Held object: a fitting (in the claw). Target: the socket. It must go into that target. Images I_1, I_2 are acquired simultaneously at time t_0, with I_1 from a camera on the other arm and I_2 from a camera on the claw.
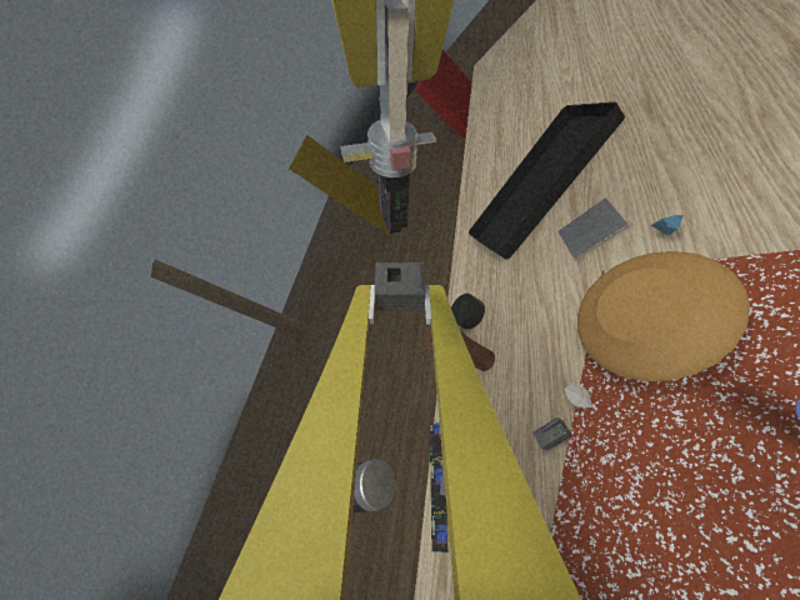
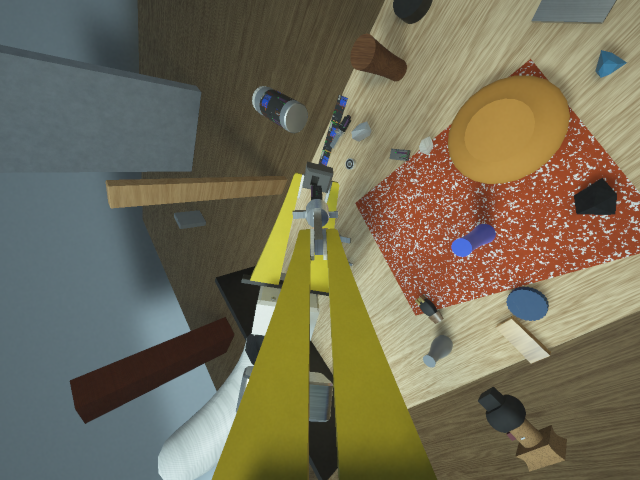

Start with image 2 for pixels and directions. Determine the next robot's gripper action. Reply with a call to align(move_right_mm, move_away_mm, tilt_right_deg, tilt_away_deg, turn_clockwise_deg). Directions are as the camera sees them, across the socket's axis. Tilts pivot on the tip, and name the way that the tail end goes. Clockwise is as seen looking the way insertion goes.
align(-1.0, 3.8, 0, -1, 15)

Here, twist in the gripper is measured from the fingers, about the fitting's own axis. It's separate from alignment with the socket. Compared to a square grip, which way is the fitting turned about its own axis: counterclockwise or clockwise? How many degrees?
0 deg
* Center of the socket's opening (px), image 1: (394,274)
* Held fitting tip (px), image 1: (393,227)
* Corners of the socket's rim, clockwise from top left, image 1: (388,267), (400,267), (400,281), (387,281)
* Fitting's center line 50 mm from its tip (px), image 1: (392,96)
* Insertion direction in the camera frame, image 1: [0.00, 0.58, 0.81]
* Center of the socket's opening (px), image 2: (314,180)
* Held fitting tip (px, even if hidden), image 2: (316,190)
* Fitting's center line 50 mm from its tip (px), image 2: (317,226)
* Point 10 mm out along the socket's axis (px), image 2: (314,185)
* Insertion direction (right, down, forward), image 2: [-0.03, -0.61, 0.80]
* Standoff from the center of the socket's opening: 25.6 mm
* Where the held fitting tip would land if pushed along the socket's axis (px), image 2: (315,176)
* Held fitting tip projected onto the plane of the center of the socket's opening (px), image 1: (394,268)
